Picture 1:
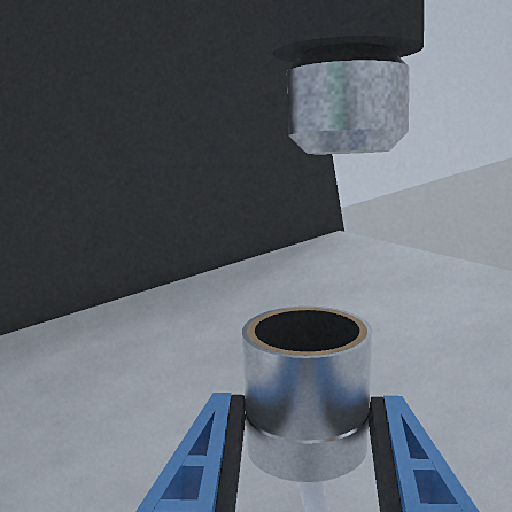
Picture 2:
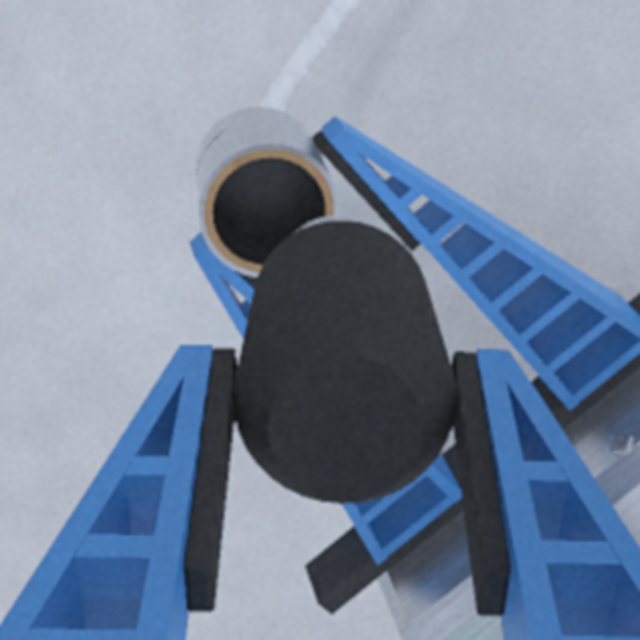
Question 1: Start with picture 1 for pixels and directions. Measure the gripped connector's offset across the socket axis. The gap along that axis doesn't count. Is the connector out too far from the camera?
No

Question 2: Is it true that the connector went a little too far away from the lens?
No

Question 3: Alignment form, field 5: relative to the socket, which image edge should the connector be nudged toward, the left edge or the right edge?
Left edge

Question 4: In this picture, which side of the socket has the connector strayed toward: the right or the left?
It has strayed toward the right.

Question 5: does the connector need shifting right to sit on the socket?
no

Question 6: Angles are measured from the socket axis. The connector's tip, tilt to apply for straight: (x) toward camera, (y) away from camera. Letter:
y

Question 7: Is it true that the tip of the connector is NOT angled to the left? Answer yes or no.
yes

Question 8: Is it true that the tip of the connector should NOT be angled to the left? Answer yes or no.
no
